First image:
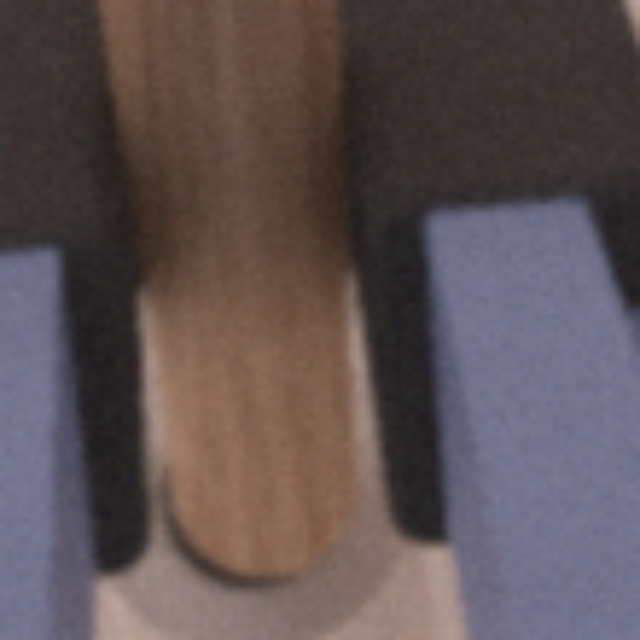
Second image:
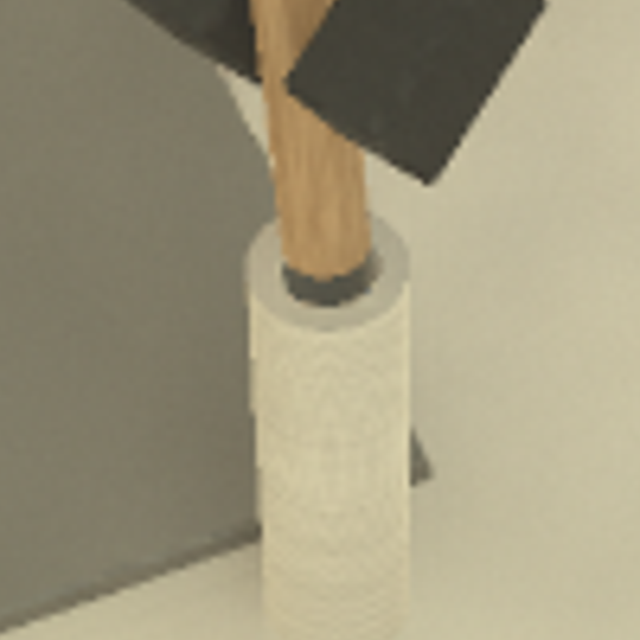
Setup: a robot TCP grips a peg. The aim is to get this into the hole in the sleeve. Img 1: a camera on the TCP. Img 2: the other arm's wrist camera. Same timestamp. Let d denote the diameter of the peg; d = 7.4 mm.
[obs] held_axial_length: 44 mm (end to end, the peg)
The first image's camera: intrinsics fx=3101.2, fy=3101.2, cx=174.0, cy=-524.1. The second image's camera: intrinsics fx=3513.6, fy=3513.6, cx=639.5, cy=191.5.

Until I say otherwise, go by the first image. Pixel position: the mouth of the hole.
(249, 489)
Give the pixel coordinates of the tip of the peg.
(267, 496)
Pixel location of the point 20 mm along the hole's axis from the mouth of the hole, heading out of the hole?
(192, 260)
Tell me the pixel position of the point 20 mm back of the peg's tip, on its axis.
(244, 259)
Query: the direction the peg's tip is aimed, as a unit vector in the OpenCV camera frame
[0.06, 0.67, 0.74]
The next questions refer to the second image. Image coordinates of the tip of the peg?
(327, 251)
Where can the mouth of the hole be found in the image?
(328, 266)
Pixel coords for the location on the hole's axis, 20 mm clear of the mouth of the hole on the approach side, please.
(323, 106)
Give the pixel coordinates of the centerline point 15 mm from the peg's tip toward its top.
(314, 128)
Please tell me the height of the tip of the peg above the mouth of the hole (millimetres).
0.8 mm
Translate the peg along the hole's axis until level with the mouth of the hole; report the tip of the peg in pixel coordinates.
(327, 257)
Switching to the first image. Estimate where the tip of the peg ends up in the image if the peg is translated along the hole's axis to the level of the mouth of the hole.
(268, 504)
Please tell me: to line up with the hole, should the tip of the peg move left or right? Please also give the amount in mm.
Left, 0.6 mm
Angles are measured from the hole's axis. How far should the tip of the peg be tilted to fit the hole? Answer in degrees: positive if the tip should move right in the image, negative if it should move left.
+3°
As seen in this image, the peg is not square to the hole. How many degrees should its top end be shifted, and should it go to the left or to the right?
3 degrees, to the left
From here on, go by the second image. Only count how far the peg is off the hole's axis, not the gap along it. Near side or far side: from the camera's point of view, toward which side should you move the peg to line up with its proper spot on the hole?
Near side
